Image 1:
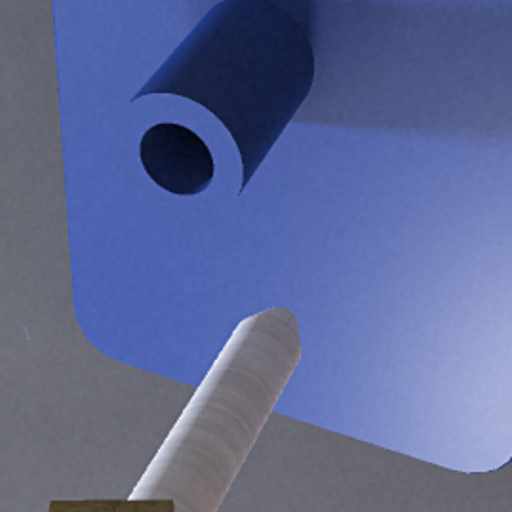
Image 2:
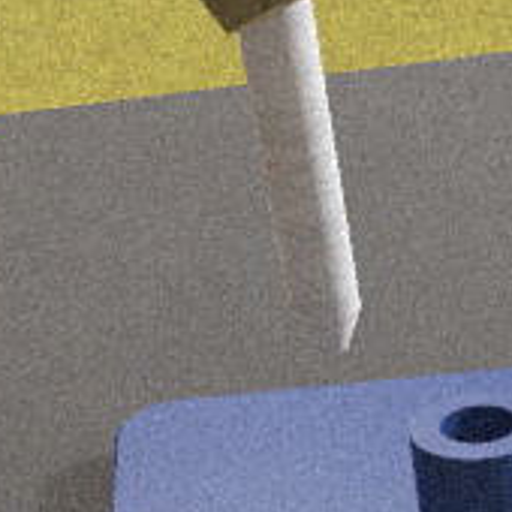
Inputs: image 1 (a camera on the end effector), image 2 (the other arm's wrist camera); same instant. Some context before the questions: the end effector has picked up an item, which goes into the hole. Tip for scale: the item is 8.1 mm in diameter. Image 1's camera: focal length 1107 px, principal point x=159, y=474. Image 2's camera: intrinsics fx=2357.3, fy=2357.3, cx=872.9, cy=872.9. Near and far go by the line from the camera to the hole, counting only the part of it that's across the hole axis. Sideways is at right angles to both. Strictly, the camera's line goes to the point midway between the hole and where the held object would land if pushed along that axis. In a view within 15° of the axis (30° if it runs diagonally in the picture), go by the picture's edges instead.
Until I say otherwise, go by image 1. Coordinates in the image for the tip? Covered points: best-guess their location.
x=281, y=321
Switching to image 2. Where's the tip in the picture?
x=331, y=345
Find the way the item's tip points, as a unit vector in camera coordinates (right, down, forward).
[-0.01, 0.72, 0.69]
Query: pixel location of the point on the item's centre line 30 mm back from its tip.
x=289, y=103
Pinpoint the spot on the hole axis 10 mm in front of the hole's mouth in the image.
x=470, y=344
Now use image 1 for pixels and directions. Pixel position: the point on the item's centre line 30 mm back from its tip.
x=183, y=487
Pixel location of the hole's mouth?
x=176, y=159
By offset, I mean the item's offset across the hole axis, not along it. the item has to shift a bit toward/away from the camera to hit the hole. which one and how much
toward, 7.6 mm
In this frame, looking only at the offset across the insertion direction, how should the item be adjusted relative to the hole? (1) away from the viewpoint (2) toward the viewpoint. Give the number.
2
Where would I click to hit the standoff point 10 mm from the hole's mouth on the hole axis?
x=138, y=208
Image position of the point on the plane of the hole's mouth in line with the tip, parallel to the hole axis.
x=293, y=300
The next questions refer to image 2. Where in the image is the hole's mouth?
x=479, y=424
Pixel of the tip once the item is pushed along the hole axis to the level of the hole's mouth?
x=336, y=377
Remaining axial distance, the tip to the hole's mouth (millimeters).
4.2 mm
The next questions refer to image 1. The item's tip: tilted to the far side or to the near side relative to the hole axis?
Far side
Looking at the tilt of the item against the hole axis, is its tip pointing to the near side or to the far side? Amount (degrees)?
Far side, 4°
